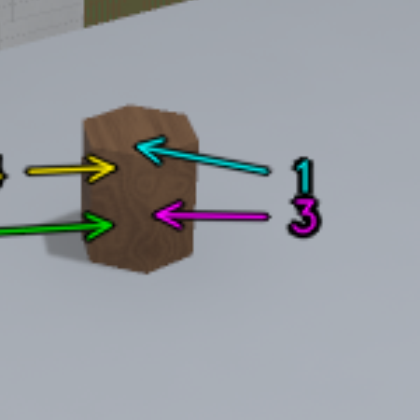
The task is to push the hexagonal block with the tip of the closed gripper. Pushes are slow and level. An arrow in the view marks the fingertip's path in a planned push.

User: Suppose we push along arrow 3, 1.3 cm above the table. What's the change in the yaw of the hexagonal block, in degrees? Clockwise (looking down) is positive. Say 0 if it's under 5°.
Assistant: 37
